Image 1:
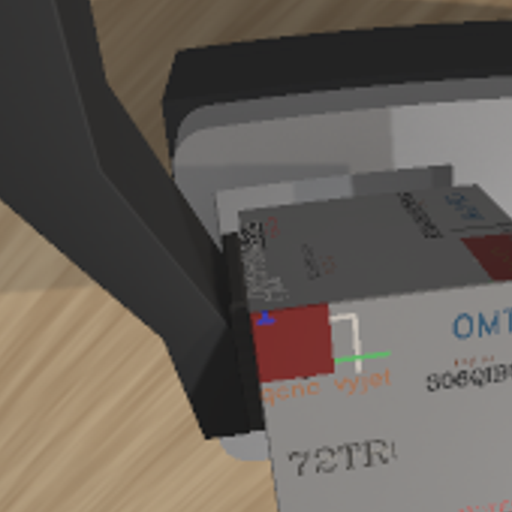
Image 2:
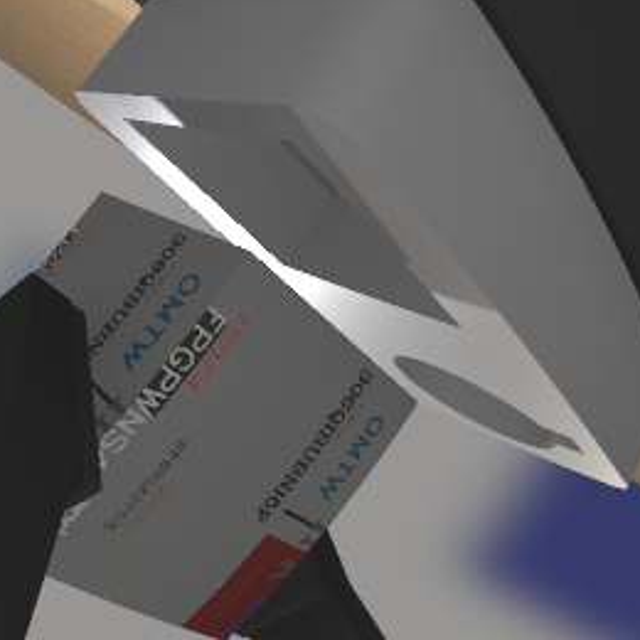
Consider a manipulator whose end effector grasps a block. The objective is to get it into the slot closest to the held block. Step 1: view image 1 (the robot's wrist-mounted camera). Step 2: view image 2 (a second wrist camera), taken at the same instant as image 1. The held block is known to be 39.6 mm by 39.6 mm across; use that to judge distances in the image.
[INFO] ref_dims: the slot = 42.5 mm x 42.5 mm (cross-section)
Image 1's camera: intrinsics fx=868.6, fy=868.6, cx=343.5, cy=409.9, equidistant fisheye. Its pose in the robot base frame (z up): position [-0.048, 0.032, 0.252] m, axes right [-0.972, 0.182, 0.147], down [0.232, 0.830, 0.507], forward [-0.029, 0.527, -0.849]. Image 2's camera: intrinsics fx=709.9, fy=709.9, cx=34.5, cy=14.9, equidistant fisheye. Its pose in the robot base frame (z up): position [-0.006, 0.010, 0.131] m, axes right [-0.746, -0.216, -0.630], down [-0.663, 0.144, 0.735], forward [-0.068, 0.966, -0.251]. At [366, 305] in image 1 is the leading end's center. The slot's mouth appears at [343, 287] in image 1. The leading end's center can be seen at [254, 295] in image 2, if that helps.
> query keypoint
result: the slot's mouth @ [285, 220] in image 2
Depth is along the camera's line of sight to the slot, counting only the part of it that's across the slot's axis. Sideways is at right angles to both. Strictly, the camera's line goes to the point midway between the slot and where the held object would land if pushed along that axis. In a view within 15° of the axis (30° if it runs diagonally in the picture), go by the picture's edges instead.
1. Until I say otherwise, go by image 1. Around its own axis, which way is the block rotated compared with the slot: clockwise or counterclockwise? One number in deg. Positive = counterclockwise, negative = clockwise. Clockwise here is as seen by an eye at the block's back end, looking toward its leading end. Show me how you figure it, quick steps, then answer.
Across its leading end, its midline runs from [252, 320] to [477, 291]
Matched to the slot, that would run from [252, 320] to [477, 291]
So it's rolled about 0°
So: 0
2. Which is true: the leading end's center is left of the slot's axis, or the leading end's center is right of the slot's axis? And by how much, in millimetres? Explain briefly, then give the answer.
Leading end at [366, 305], slot at [343, 287]
Gap along the axis ≈ 11.2 mm
Pushed straight in, it lands at [356, 280]
Its miss has a component of 14.3 px right
Scale that way ≈ 5.44 px/mm
Offset = 14.3 / 5.44 = 2.6 mm
So: right, 2.6 mm
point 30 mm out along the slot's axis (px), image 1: [372, 362]
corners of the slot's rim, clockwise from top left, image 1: [212, 192], [452, 164], [457, 372], [244, 402]
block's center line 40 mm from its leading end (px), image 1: [417, 426]
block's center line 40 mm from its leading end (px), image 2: [71, 517]
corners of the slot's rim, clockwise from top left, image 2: [122, 117], [290, 141], [462, 328], [281, 264]
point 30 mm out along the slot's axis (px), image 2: [156, 394]
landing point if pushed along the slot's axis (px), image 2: [299, 230]
